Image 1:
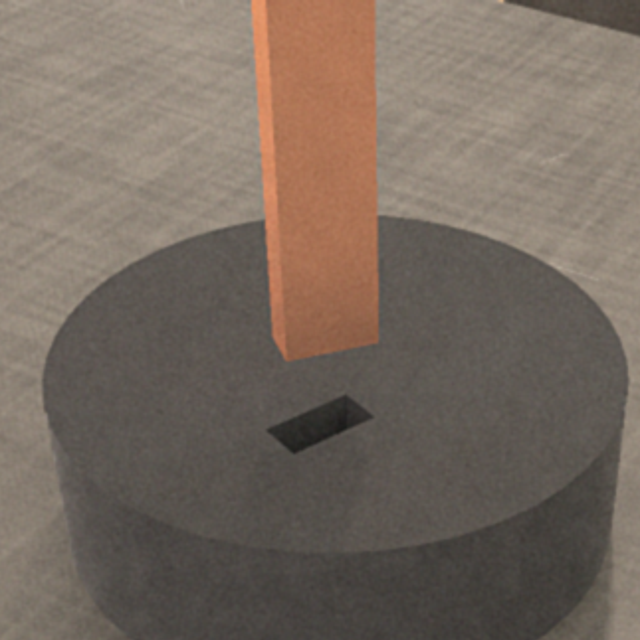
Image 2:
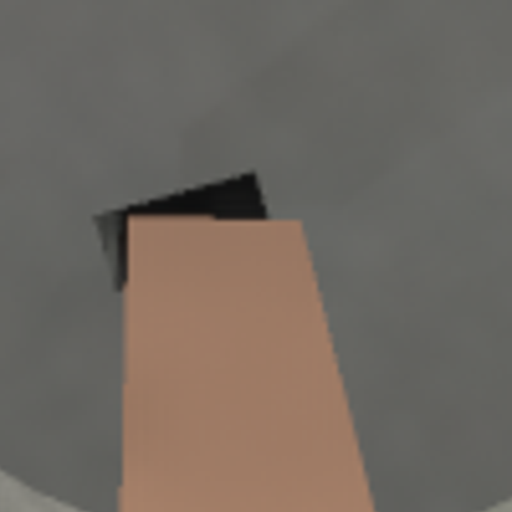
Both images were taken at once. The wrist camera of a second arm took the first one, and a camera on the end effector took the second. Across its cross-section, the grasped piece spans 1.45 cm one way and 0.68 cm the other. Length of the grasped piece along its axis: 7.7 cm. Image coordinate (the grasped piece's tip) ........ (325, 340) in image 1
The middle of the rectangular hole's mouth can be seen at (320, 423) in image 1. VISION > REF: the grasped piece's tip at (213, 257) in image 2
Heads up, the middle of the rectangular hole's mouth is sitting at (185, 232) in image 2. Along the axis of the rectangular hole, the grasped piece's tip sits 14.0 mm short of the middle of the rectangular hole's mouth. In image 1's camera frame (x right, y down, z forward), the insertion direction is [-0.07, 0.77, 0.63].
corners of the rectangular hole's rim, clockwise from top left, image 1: (265, 429), (346, 394), (375, 417), (293, 454)
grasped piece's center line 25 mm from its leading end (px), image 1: (320, 195)
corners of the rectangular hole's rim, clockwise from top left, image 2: (93, 215), (255, 171), (277, 248), (116, 291)
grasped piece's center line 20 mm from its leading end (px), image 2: (221, 338)
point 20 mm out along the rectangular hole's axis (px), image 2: (190, 304)
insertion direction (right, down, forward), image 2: [0.04, -0.31, 0.95]
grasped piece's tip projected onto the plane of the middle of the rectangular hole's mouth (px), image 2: (208, 209)
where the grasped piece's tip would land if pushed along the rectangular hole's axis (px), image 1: (328, 412)

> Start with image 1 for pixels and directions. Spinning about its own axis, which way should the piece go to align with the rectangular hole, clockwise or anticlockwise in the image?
It should go anticlockwise.

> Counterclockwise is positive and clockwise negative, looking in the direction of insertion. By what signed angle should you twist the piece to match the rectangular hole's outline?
+17°

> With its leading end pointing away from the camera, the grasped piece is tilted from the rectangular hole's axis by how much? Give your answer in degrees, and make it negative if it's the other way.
0

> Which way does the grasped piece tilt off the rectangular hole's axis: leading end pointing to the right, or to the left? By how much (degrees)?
0°

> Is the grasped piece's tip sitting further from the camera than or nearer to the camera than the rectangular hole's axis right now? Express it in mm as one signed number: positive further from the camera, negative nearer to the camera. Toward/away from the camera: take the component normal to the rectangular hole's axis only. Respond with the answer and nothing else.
2.7

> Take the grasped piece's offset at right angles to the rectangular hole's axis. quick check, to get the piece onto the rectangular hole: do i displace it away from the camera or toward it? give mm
toward the camera, 2.7 mm

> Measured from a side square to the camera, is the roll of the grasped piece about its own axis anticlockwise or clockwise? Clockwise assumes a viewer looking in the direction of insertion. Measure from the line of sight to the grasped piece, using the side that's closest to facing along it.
anticlockwise

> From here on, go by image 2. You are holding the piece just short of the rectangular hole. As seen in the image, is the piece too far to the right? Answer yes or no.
Yes
